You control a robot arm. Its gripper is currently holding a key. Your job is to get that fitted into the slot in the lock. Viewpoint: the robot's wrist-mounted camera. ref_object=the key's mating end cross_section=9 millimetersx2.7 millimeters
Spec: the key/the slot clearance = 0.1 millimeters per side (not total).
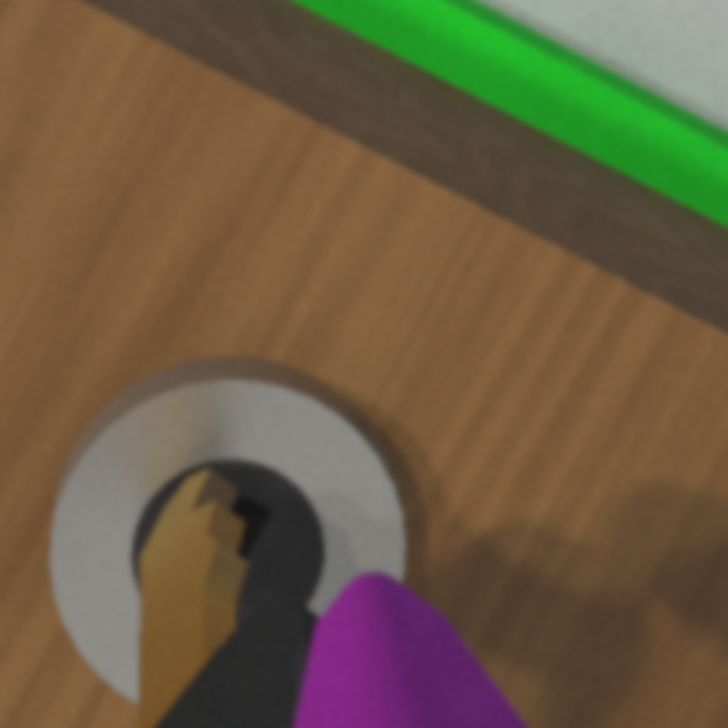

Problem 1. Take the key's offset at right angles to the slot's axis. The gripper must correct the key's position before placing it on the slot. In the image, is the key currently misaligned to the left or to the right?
To the left
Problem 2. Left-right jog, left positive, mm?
-2.6 mm
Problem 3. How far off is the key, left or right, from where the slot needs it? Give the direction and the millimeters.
2.6 mm left
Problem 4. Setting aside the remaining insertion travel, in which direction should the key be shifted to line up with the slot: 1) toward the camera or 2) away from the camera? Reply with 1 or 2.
2
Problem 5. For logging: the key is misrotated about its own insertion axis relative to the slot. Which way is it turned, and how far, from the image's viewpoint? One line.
clockwise 10 degrees
